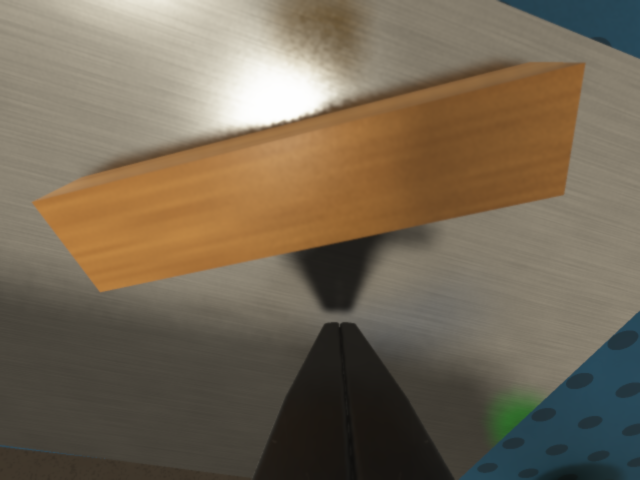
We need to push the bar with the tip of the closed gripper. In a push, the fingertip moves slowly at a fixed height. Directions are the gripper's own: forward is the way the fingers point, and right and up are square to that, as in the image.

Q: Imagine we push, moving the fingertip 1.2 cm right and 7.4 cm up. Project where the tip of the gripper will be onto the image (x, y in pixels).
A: (392, 138)

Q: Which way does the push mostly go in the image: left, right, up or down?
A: up

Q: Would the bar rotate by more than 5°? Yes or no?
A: Yes

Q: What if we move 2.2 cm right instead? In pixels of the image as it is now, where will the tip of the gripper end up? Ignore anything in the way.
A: (394, 326)
